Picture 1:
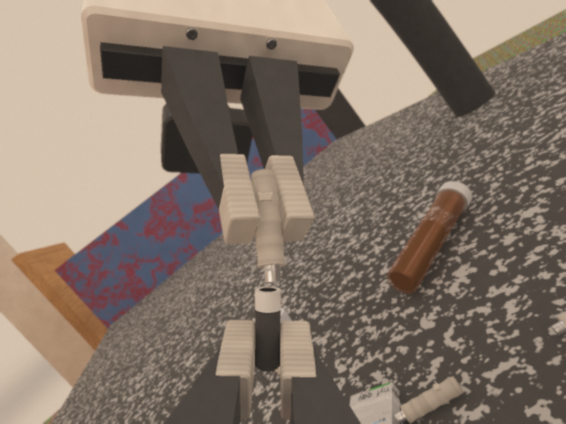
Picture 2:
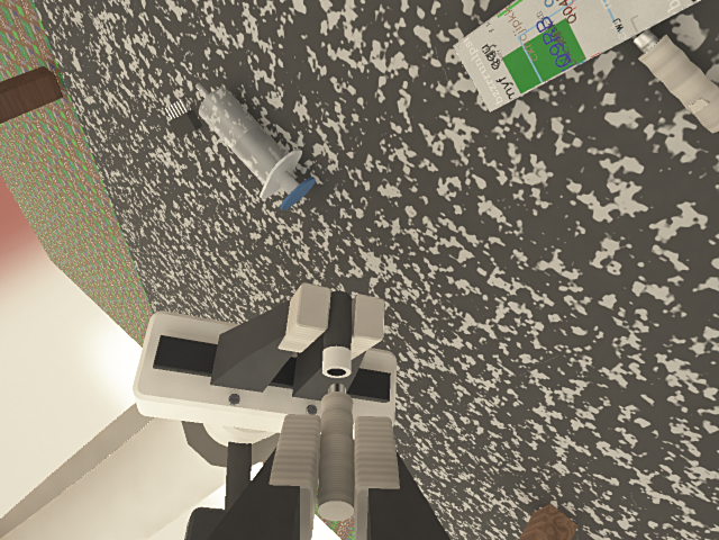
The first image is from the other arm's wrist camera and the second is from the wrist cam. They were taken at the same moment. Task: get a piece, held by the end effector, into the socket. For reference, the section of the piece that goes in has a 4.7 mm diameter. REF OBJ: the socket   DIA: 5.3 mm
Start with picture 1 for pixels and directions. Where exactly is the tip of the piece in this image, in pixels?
(273, 282)
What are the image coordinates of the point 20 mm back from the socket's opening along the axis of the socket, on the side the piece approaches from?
(268, 224)
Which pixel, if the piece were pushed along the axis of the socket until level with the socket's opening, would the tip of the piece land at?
(273, 292)
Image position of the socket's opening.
(267, 289)
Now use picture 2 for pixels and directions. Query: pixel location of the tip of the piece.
(337, 388)
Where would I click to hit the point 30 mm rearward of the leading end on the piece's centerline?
(336, 490)
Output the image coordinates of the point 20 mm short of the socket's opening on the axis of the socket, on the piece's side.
(334, 447)
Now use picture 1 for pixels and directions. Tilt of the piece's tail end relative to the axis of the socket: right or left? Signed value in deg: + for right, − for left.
-5.5
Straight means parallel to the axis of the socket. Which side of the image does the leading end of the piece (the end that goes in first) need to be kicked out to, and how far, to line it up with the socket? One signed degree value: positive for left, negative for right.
5.5°
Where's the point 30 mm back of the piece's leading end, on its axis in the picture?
(264, 188)
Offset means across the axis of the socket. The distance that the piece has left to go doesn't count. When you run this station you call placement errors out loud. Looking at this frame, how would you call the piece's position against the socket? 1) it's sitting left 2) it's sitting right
2
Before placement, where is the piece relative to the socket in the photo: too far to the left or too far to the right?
It's too far to the right.
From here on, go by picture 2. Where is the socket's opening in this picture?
(336, 372)
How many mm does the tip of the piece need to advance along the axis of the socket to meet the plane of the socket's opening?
3.1 mm
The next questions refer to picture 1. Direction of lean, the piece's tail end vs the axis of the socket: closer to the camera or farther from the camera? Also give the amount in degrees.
Farther, 20.6°
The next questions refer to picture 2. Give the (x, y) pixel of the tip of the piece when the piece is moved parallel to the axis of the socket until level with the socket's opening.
(337, 378)
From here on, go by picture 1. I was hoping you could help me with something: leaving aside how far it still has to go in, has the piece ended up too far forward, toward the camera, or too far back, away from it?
forward
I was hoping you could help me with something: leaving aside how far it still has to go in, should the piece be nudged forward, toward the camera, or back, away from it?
back
